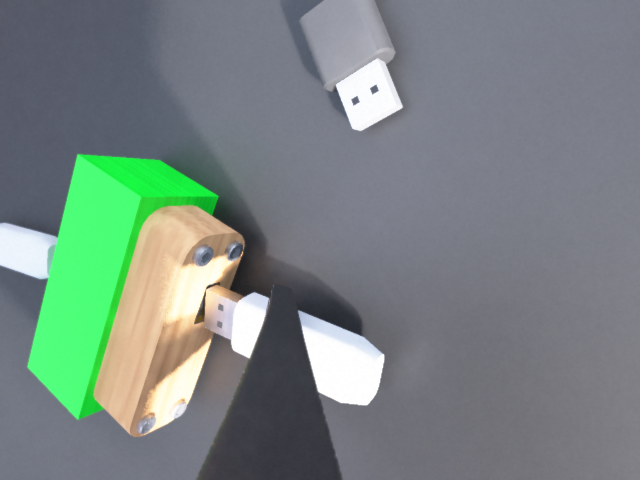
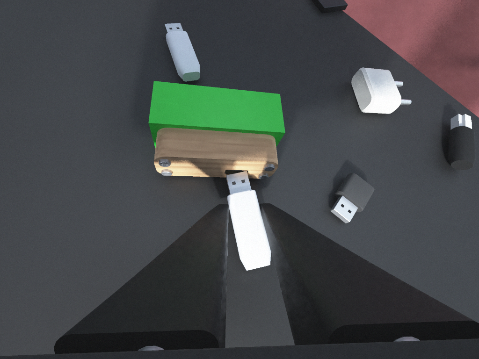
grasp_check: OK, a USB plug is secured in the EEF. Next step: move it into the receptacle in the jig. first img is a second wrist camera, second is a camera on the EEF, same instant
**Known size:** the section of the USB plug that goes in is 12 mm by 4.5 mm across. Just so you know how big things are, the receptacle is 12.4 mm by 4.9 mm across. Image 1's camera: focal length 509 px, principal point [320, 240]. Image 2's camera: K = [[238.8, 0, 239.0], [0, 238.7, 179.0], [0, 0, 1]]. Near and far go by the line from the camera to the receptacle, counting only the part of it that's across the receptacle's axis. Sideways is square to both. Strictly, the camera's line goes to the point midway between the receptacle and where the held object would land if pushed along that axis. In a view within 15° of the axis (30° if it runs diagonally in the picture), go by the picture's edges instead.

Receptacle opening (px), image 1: [206, 303]
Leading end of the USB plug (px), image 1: [210, 305]
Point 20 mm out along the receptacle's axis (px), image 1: [259, 342]
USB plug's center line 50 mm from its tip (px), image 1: [370, 377]
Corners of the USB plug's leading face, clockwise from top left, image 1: [205, 289], [216, 284], [214, 321], [203, 327]
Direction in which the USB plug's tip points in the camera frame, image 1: [-0.85, -0.28, 0.44]
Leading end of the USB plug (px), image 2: [236, 174]
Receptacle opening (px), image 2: [236, 172]
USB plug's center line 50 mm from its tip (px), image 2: [257, 265]
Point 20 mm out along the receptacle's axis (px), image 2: [237, 205]
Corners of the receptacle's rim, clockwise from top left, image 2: [226, 169], [247, 170], [246, 174], [225, 173]
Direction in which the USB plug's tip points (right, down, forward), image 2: [-0.22, -0.92, 0.31]
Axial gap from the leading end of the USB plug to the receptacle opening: 1.3 mm
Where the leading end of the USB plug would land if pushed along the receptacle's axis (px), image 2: [236, 172]
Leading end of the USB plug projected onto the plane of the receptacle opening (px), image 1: [206, 303]
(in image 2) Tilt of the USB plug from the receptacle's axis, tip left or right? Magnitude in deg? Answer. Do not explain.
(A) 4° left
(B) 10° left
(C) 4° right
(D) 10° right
B
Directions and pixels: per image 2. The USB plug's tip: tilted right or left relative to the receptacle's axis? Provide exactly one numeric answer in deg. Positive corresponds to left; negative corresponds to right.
+10
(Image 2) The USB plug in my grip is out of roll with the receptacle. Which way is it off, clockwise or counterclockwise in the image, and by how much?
Counterclockwise, by 9°.
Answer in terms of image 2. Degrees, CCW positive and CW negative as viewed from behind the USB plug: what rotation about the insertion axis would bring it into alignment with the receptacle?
-9°
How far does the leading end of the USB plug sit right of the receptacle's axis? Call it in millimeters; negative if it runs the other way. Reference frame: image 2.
-0.1
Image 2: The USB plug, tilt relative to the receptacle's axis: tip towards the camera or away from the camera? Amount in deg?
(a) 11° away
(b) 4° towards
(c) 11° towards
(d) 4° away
b
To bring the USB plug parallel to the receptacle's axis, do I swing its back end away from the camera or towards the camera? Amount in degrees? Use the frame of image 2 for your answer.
Towards, 4°
